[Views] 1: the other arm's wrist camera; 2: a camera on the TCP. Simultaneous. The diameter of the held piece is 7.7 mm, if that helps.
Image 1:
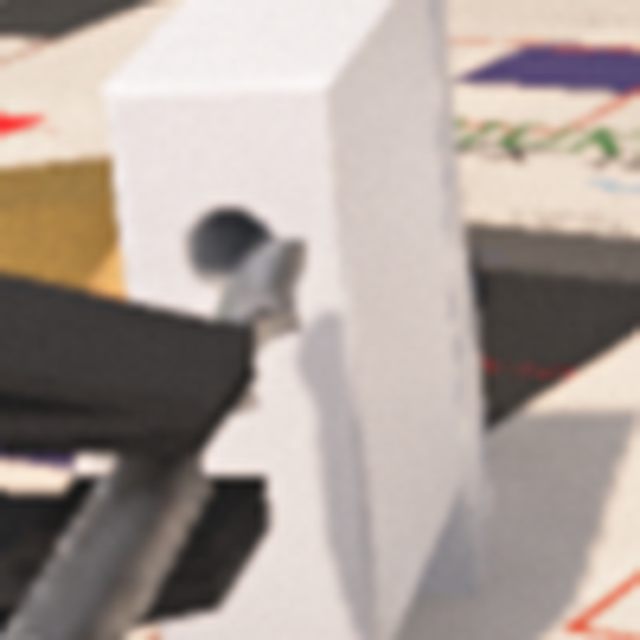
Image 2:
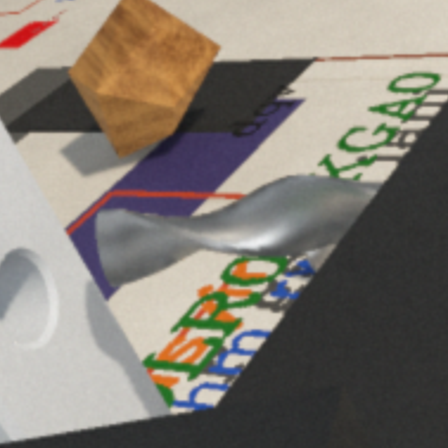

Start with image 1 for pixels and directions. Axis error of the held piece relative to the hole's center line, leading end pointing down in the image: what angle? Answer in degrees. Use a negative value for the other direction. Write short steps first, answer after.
Leading end at (283, 272)
50 mm back along its center line: (159, 481)
If it were straight, that would be at (157, 464)
The difference has a component of 16.6 px down in the image
At about 12.19 px/mm, that's 16.6 / 12.19 = 1.4 mm
Its back end leans asin(1.4 / 50) = 2° that way, so its leading end points up in the image
Answer: -2
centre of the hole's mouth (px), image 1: (231, 254)
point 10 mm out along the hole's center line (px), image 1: (208, 287)
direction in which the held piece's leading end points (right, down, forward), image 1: [0.18, -0.32, 0.93]
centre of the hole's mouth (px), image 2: (27, 298)
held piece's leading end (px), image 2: (107, 249)
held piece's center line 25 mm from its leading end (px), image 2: (354, 204)
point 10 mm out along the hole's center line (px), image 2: (127, 278)
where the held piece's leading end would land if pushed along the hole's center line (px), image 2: (53, 260)
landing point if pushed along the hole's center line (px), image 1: (296, 254)
